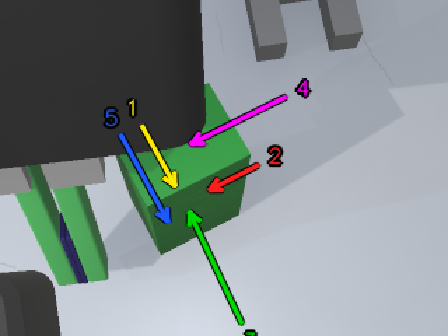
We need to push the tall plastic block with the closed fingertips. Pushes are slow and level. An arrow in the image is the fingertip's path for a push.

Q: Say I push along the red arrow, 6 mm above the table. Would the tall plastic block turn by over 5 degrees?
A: No
